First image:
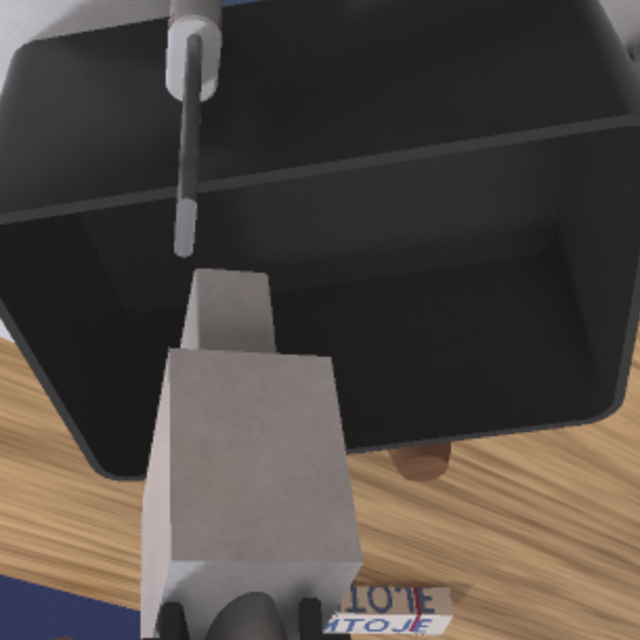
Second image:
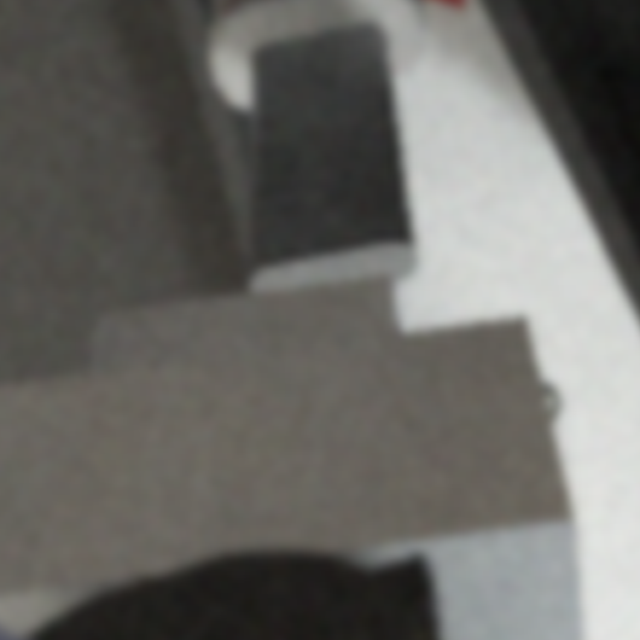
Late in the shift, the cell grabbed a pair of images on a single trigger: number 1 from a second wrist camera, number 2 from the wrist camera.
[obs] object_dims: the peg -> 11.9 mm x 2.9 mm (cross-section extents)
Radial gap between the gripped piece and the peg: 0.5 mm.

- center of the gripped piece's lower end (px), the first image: [221, 316]
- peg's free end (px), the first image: [185, 228]
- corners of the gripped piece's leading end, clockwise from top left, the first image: [195, 266], [268, 271], [244, 361], [177, 358]
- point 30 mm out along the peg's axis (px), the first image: [177, 390]
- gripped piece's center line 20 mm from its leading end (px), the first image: [228, 447]
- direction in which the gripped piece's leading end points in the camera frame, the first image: [-0.09, -0.75, 0.66]
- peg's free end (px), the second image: [334, 274]
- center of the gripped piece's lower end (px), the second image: [255, 362]
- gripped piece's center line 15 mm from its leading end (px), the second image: [256, 471]
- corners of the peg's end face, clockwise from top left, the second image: [248, 272], [413, 239], [420, 277], [257, 309]
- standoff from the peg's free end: 21 mm
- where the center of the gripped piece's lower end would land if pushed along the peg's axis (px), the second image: [254, 220]
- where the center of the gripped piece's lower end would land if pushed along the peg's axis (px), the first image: [221, 207]
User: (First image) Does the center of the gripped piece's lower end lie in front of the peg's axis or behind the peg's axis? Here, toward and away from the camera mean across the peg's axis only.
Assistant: in front
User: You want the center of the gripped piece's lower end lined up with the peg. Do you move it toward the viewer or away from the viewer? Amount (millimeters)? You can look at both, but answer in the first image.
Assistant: away, 4 mm
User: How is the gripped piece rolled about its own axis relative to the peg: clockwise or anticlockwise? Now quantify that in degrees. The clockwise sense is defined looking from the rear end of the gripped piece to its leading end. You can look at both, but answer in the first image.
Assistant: clockwise, 4 degrees
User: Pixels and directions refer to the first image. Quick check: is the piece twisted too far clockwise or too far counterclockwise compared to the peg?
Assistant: clockwise
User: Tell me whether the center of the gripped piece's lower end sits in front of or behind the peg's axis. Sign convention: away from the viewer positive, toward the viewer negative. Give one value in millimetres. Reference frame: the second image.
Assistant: -4
